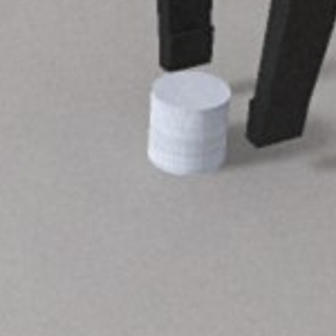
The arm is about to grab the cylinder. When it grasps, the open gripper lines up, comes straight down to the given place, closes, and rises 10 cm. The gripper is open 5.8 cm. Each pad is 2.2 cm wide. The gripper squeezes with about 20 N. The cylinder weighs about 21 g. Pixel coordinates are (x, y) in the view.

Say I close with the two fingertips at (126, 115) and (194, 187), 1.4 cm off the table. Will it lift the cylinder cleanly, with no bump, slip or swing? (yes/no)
no
